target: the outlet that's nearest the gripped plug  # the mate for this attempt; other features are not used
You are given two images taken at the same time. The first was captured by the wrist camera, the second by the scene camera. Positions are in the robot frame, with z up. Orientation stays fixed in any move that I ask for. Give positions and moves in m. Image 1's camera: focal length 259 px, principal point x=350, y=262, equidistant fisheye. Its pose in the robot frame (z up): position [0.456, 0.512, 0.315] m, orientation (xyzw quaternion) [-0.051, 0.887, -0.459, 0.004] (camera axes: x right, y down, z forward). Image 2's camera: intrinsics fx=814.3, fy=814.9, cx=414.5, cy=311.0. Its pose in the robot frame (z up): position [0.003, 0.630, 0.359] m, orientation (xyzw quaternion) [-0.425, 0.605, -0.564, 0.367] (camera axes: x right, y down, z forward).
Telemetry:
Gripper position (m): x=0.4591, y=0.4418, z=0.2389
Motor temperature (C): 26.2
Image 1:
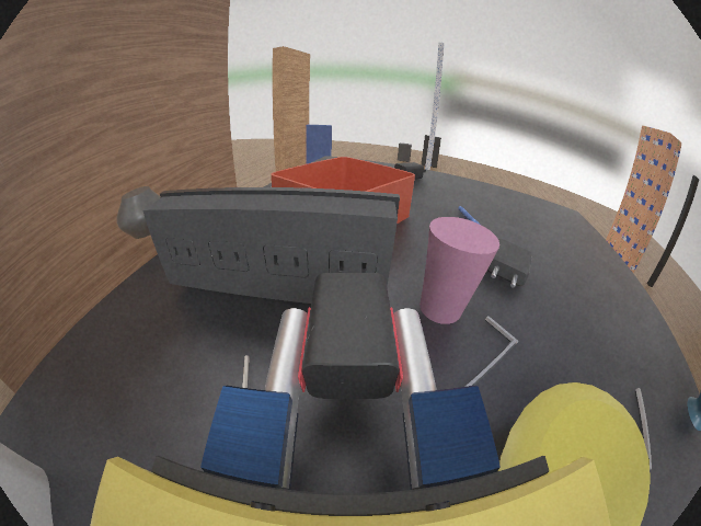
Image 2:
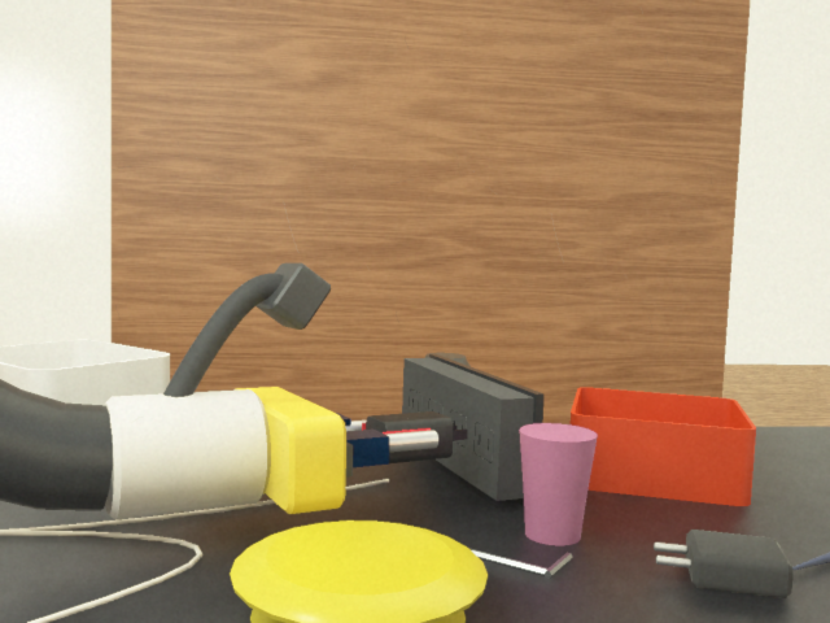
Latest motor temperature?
26.2 C
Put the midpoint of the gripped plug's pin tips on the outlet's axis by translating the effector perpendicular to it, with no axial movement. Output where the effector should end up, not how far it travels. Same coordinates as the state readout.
x=0.4591, y=0.4418, z=0.2314
